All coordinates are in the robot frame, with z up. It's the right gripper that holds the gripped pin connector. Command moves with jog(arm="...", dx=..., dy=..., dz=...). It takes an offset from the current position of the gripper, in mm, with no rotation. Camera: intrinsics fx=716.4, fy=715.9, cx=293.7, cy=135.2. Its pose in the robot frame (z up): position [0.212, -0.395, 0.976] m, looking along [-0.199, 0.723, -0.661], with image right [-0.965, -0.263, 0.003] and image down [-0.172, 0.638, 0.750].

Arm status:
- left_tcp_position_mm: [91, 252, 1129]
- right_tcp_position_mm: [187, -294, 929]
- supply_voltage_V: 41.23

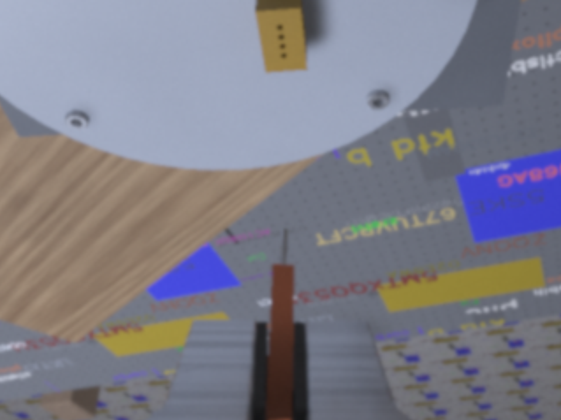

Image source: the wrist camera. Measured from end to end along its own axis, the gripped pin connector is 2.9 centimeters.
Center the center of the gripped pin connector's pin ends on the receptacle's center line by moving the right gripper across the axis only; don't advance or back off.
jog(arm="right", dx=2, dy=-4, dz=0)

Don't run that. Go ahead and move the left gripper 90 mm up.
jog(arm="left", dx=0, dy=0, dz=90)

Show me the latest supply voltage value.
41.23 V
